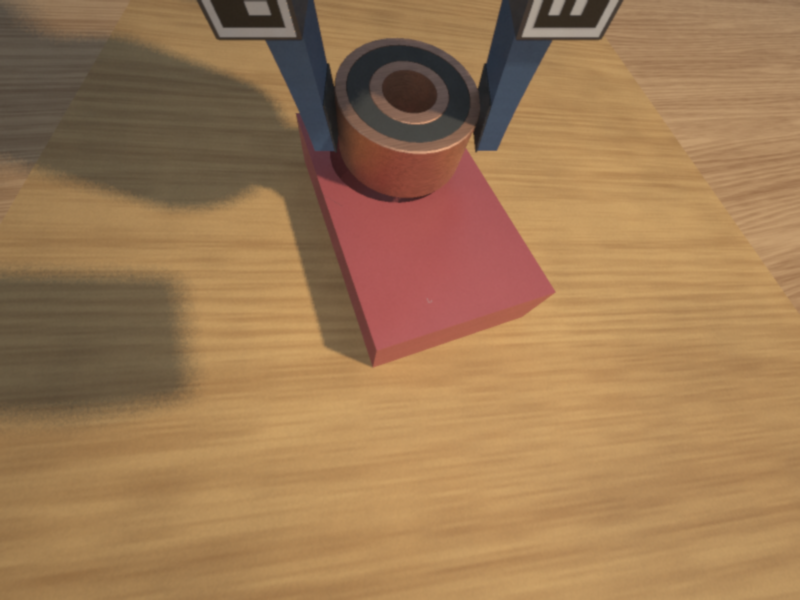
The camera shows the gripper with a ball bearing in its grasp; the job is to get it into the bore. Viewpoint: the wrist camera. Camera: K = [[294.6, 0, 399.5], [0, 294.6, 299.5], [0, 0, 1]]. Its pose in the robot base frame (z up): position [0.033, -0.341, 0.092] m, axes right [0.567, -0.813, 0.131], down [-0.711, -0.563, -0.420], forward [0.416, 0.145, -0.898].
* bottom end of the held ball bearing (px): (400, 145)
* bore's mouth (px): (390, 157)
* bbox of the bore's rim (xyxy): [330, 118, 447, 202]
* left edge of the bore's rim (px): (331, 147)
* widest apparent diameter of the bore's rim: 119 px
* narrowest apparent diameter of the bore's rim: 82 px
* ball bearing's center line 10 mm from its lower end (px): (405, 119)
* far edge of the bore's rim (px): (395, 120)
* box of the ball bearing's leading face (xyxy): [339, 97, 459, 197]
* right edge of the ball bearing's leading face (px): (459, 156)
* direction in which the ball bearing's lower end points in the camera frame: [-0.13, 0.27, 0.95]
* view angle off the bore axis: 51°
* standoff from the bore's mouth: 5.0 mm
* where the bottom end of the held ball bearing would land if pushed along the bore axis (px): (398, 157)
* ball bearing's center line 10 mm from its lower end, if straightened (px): (405, 115)
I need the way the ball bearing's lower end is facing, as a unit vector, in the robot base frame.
[0.13, 0.09, -0.99]
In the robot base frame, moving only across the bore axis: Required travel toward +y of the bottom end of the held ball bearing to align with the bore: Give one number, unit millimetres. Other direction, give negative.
2.3
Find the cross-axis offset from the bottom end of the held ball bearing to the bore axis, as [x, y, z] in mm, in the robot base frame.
[-2.0, 2.3, 0.0]
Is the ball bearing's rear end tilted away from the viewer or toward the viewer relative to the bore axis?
toward
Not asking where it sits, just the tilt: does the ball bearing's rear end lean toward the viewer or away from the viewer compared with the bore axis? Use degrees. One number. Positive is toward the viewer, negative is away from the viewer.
9
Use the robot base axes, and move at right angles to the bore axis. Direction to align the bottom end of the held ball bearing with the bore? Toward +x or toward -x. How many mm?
2.0 mm -x
